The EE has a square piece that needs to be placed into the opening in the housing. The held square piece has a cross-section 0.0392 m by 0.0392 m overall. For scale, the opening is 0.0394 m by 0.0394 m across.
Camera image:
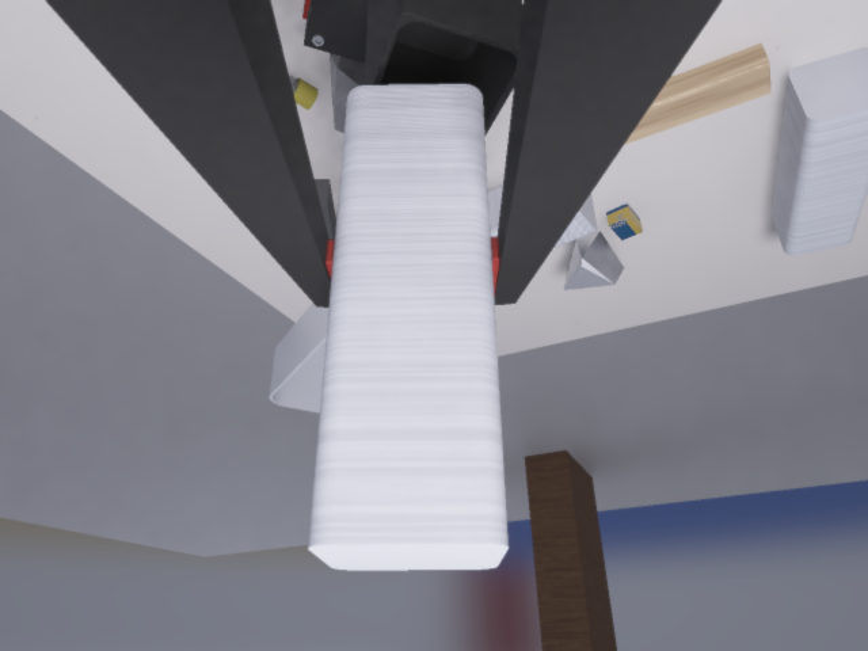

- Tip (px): [416, 136]
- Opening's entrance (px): [442, 89]
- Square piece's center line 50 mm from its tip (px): [415, 273]
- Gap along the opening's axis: 22.3 mm
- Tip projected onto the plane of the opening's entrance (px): [416, 86]
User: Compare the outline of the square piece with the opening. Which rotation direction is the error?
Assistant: Counterclockwise
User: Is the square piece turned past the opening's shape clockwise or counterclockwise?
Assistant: counterclockwise
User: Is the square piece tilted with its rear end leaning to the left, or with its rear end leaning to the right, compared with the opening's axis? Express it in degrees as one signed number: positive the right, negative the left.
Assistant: -0.9
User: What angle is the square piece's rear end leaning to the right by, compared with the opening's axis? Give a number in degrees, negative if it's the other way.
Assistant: -0.9
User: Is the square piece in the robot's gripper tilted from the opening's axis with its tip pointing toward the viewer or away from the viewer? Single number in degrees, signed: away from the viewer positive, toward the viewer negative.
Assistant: -1.2
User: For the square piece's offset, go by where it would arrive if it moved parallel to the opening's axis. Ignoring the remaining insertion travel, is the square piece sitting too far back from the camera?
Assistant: No.
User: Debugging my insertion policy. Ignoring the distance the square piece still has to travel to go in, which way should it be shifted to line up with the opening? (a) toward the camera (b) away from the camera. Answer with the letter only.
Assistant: b
